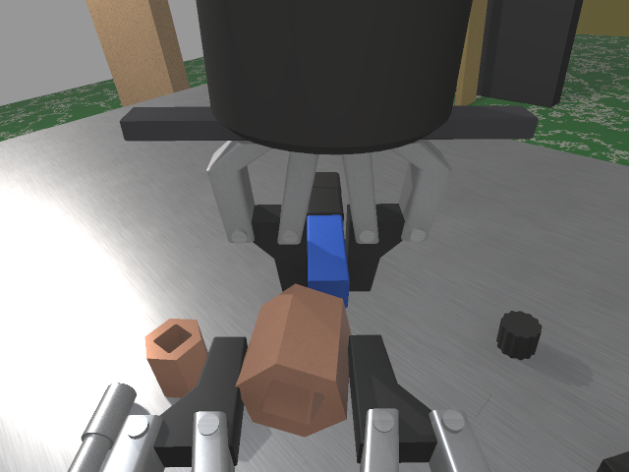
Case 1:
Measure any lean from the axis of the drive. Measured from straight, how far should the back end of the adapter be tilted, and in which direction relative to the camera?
7°, away from the camera

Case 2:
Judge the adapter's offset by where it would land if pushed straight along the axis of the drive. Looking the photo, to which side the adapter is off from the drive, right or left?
Left

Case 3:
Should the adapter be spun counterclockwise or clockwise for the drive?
Counterclockwise

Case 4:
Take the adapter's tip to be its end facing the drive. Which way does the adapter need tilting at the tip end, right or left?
Left

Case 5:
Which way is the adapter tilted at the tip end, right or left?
Right
